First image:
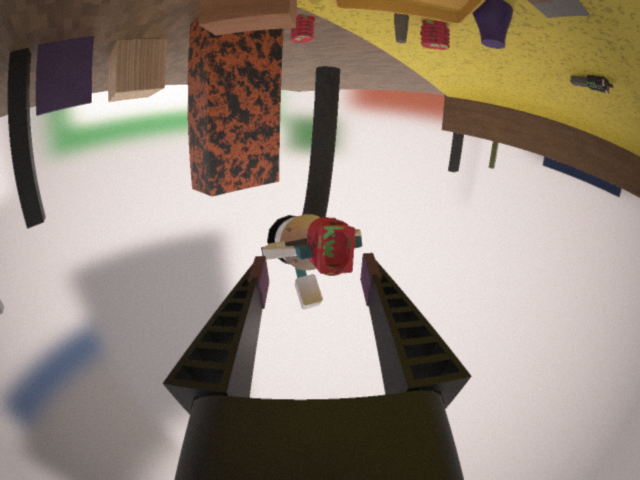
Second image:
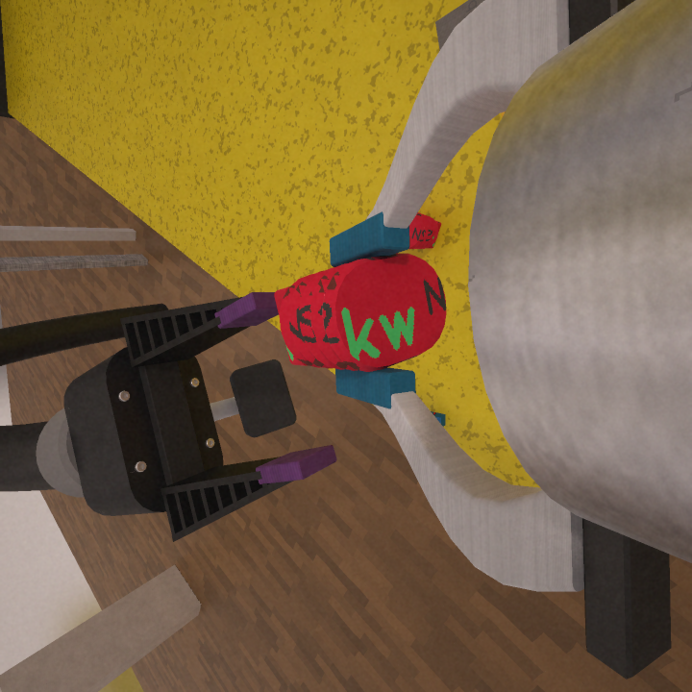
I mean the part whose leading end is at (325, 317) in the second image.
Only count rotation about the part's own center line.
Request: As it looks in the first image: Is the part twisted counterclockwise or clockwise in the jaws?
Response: clockwise

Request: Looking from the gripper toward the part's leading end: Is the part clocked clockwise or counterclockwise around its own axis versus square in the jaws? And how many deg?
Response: 11° counterclockwise

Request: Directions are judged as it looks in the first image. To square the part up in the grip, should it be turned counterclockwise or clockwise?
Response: counterclockwise
